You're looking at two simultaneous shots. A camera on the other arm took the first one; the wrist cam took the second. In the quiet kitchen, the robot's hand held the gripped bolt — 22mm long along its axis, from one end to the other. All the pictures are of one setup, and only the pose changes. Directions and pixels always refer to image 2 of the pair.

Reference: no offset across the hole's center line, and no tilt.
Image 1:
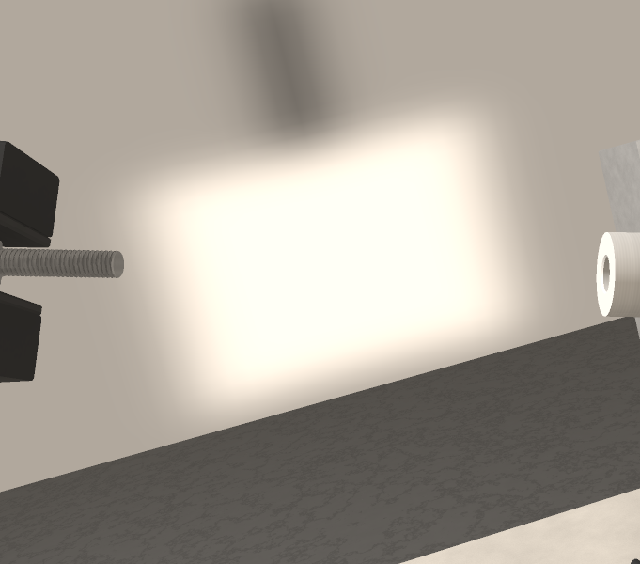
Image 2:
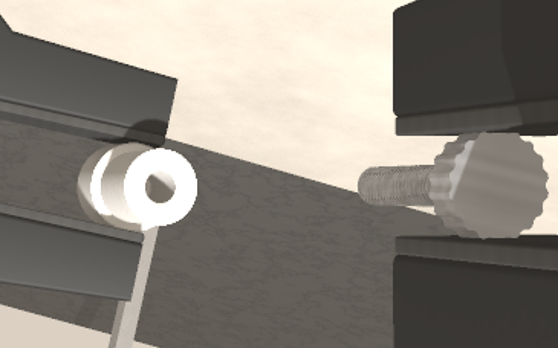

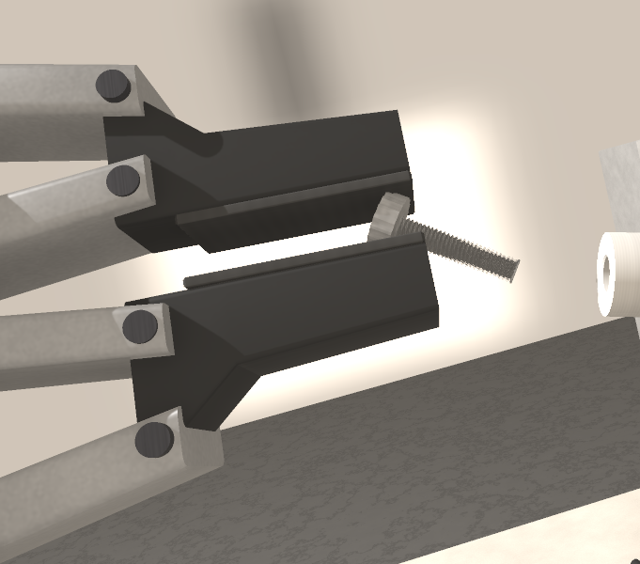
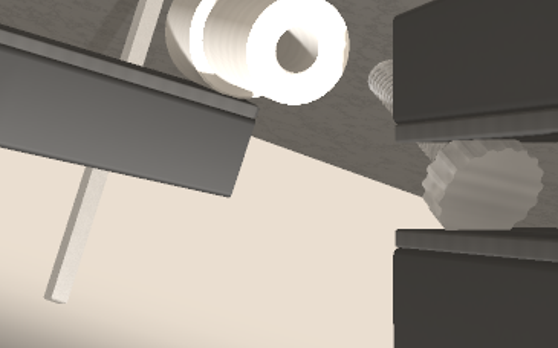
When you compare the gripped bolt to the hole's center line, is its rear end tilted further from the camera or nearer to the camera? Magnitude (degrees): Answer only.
5 degrees further
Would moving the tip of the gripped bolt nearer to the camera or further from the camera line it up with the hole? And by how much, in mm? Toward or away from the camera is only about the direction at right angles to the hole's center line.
4.2 mm nearer
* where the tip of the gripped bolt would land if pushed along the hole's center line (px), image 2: [331, 61]
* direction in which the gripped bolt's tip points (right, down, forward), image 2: [-0.19, -0.55, 0.81]

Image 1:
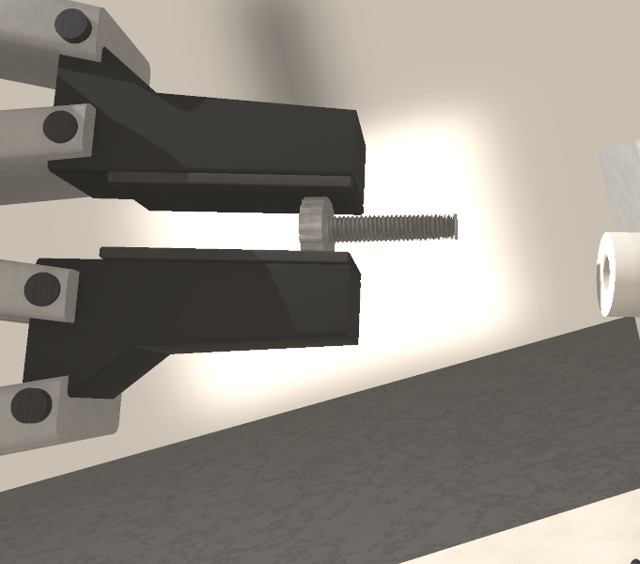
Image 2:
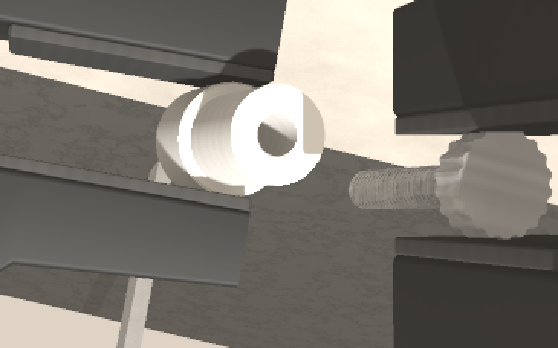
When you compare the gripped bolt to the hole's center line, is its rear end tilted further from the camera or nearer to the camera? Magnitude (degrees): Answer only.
4 degrees further
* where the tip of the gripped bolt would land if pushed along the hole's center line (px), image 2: [279, 189]
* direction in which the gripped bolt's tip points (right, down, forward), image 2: [-0.30, 0.01, 0.95]

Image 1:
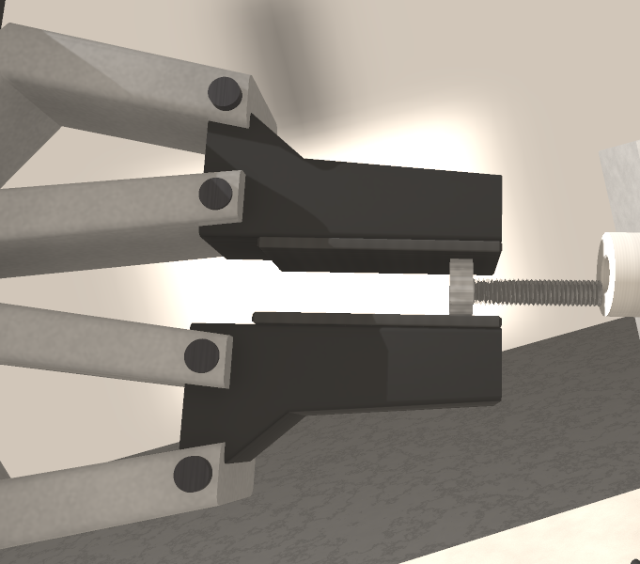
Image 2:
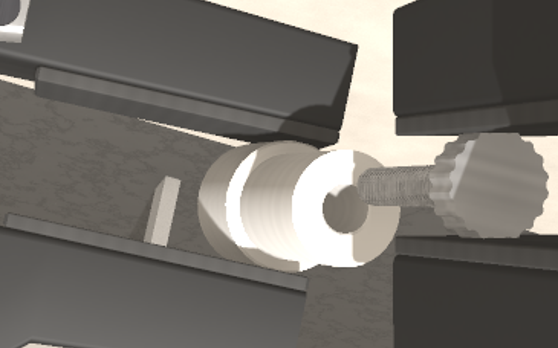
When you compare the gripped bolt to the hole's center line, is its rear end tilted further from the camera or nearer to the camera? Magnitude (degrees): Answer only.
0 degrees
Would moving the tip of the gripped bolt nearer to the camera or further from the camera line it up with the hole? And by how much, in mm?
2.9 mm nearer
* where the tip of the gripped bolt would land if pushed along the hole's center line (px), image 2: [372, 186]
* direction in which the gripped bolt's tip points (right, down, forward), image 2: [-0.23, -0.01, 0.97]

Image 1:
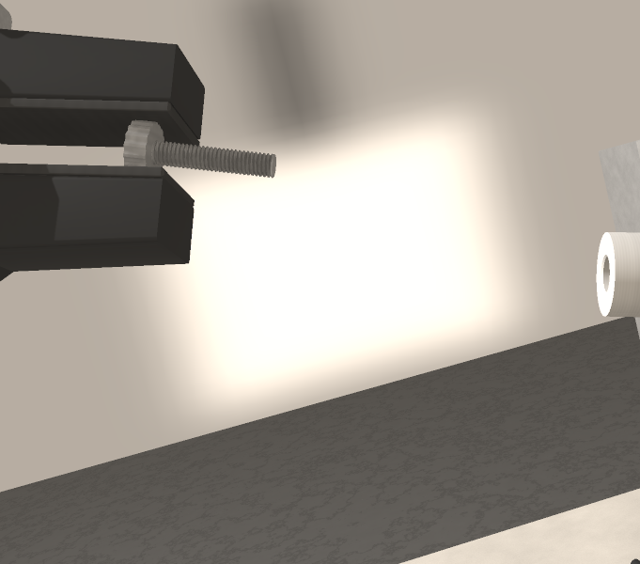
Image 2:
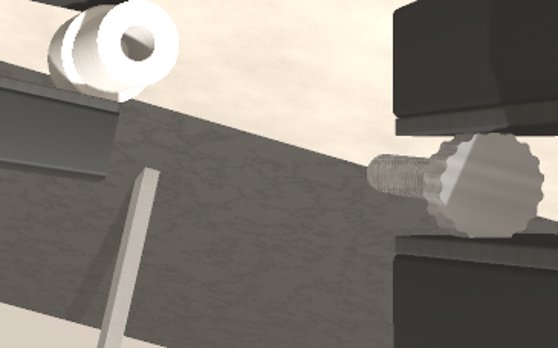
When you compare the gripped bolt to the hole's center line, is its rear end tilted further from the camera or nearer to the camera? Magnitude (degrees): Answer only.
5 degrees nearer
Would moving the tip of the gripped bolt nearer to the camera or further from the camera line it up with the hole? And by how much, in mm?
6.5 mm nearer
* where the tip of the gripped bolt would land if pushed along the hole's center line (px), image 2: [207, 177]
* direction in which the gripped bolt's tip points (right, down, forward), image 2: [-0.15, -0.08, 0.99]

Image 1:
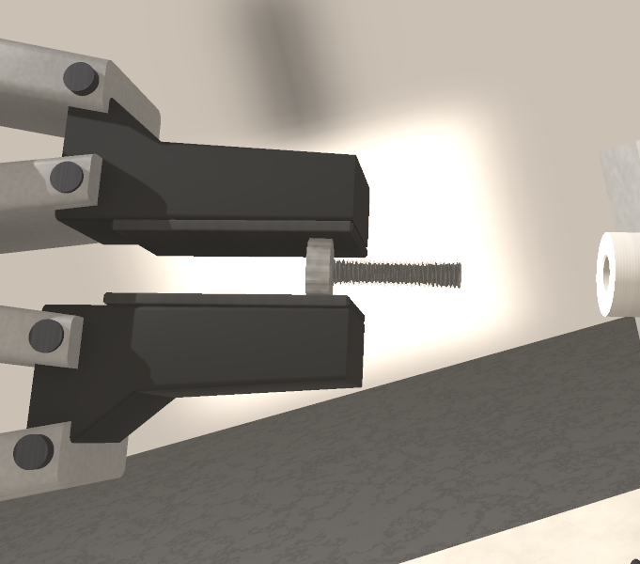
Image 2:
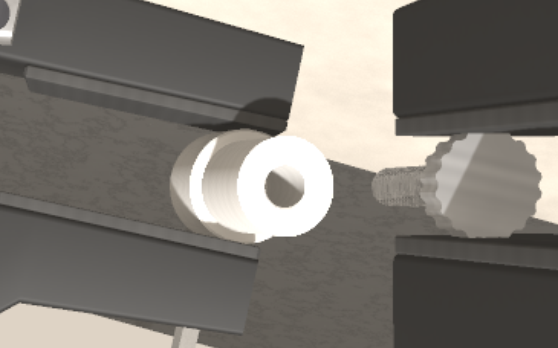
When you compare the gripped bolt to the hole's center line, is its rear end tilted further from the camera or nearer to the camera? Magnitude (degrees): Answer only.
4 degrees nearer
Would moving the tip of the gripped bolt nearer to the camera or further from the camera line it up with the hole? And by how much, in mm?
3.2 mm nearer
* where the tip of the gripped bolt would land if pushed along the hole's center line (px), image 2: [311, 187]
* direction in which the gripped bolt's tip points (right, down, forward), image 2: [-0.11, -0.01, 0.99]
